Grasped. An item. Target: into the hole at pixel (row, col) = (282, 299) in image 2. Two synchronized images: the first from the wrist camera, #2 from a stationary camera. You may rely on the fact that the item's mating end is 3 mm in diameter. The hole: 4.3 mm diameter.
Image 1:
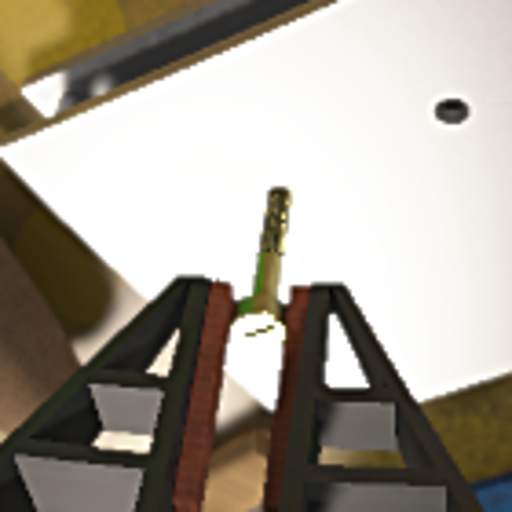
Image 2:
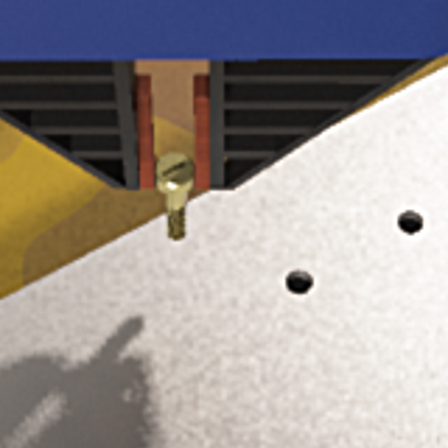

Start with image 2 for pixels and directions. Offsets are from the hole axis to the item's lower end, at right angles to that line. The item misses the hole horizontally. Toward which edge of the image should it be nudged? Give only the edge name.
right
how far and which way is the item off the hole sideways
18.3 mm left
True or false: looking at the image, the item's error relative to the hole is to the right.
False
